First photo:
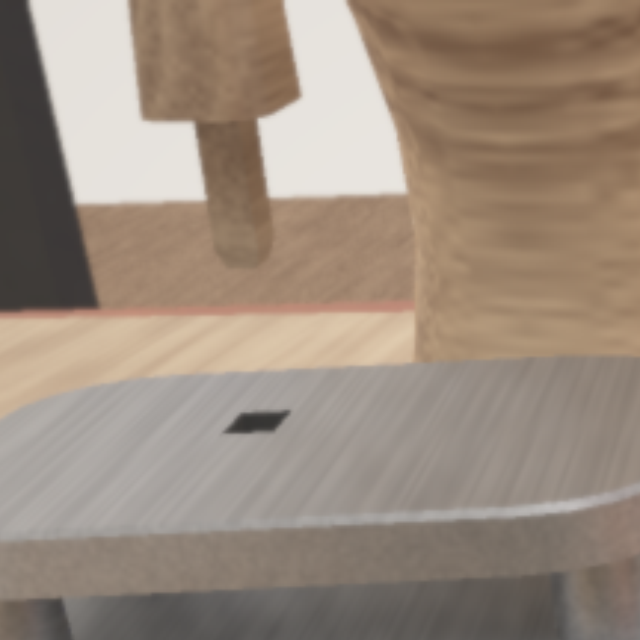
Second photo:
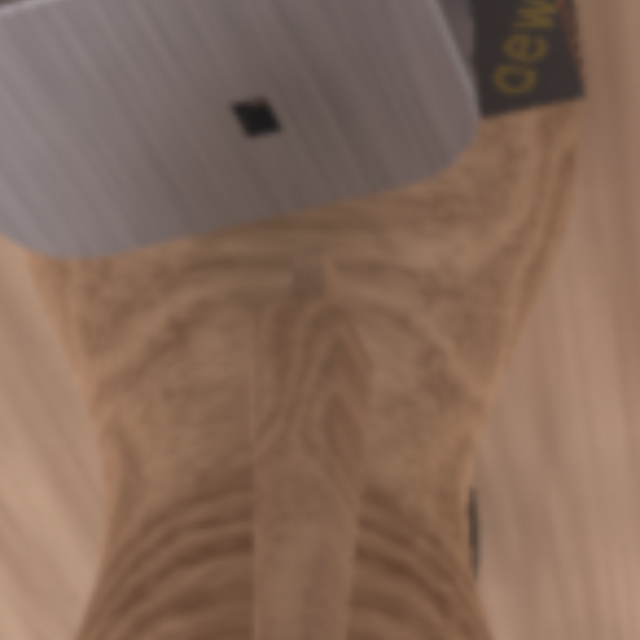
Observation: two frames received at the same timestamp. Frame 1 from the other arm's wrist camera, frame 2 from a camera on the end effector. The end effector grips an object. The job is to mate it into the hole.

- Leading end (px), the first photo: (248, 263)
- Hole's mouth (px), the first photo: (257, 422)
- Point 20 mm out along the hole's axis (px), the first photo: (185, 54)
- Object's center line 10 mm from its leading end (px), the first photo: (221, 89)
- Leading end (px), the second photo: (317, 255)
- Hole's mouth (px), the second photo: (256, 117)
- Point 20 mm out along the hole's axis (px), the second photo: (251, 316)
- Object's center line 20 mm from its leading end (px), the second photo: (308, 465)
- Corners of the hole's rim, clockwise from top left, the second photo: (230, 105), (264, 96), (282, 130), (248, 138)
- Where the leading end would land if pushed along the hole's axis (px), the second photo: (318, 189)
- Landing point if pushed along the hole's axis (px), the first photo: (269, 378)
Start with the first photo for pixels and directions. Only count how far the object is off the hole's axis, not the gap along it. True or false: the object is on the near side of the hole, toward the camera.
False
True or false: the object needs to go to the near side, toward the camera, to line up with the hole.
True
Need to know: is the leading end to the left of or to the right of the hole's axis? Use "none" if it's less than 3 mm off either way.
none
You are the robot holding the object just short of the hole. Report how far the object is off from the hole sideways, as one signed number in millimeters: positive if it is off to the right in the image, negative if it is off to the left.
+1.2 mm
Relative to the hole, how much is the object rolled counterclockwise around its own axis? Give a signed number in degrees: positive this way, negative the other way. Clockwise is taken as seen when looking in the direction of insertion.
-1
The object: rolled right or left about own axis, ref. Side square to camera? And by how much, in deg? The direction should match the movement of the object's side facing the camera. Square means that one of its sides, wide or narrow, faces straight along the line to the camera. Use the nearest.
17 degrees left
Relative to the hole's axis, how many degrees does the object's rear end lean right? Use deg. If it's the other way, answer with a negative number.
2
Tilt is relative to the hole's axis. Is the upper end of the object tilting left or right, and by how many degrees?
Right, 2 degrees
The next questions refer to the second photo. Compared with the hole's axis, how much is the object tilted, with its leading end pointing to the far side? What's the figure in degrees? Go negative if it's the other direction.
-1
